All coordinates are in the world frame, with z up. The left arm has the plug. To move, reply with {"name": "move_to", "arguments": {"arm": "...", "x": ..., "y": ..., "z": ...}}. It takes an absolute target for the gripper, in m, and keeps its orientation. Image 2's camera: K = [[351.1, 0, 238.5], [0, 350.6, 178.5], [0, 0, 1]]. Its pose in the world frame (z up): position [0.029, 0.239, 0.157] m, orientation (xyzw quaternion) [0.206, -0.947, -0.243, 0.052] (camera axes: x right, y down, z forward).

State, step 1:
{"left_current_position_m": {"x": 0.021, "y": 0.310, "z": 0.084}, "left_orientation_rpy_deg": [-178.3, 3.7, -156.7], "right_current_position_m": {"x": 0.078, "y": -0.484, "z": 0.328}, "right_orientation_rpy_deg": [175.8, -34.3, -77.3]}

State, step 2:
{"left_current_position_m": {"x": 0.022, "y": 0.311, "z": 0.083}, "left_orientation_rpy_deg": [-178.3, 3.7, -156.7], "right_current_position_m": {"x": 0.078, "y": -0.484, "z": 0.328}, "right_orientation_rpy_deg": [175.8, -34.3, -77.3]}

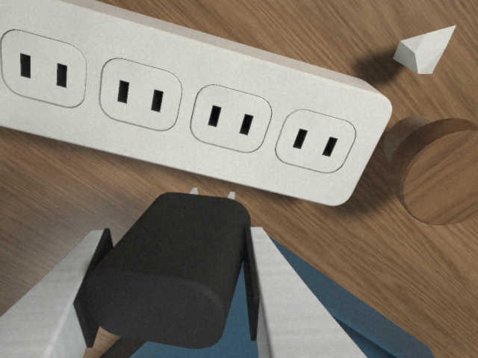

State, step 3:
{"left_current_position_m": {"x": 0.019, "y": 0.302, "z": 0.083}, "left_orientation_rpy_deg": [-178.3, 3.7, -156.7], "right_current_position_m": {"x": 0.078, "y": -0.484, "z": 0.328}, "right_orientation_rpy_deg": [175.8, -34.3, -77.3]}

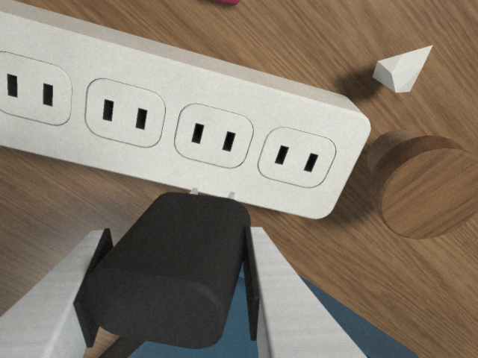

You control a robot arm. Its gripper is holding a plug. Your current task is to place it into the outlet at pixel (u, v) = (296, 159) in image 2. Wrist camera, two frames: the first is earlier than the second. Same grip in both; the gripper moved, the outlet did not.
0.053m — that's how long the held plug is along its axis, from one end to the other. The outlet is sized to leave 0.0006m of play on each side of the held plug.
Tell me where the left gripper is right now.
{"x": 0.019, "y": 0.302, "z": 0.083}
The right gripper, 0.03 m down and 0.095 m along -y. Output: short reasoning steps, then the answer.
Now at {"x": 0.078, "y": -0.484, "z": 0.328}
Move by {"x": 0.000, "y": -0.095, "z": -0.030}
x: 0.078 + 0.000 = 0.078
y: -0.484 - 0.095 = -0.579
z: 0.328 - 0.030 = 0.298
=> {"name": "move_to", "arguments": {"arm": "right", "x": 0.078, "y": -0.579, "z": 0.298}}
